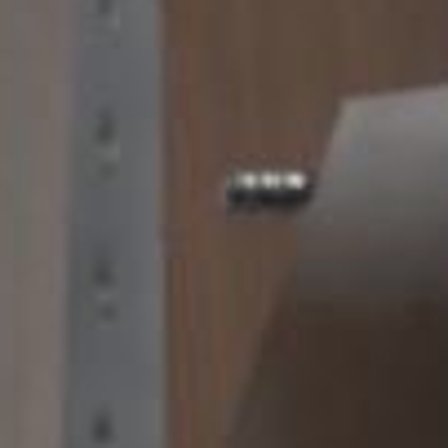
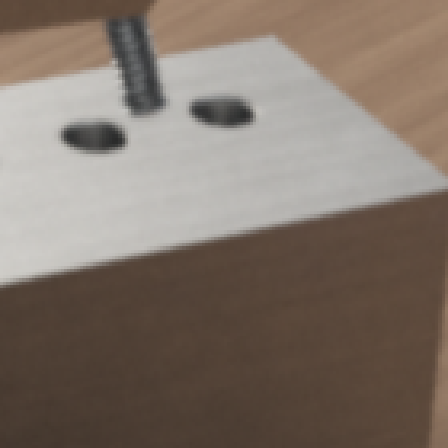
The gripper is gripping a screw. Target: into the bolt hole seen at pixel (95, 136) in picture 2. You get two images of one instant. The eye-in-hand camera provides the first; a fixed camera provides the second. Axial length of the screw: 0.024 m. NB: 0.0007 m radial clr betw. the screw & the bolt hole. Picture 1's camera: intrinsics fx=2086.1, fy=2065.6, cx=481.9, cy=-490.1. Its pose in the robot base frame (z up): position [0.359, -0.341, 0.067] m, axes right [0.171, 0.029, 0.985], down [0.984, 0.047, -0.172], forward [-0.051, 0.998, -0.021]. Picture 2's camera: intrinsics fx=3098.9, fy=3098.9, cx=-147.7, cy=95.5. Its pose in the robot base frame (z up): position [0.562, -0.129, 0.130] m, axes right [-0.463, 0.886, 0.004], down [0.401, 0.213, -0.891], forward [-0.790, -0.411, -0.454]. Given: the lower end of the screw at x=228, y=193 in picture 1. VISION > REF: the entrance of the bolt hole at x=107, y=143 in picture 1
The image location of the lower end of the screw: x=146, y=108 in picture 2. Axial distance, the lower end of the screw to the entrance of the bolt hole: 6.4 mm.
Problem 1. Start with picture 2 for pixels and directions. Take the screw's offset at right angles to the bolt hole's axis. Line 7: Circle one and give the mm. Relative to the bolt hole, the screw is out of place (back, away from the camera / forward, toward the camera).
Forward, toward the camera, 7.9 mm
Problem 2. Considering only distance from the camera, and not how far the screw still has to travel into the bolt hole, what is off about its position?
It is too close to the camera
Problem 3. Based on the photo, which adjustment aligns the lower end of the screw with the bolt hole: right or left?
Left
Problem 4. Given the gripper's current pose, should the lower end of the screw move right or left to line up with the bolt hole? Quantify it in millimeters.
Left, 3.2 mm
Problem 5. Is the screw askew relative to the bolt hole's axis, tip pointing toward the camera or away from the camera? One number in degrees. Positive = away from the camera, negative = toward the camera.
0
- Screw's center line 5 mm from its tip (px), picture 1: x=295, y=193
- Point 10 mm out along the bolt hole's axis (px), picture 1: x=253, y=119
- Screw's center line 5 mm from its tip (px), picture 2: x=130, y=39
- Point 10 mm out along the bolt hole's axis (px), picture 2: x=101, y=2
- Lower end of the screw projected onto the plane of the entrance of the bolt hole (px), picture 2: x=141, y=194
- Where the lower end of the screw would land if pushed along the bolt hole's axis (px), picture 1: x=139, y=208
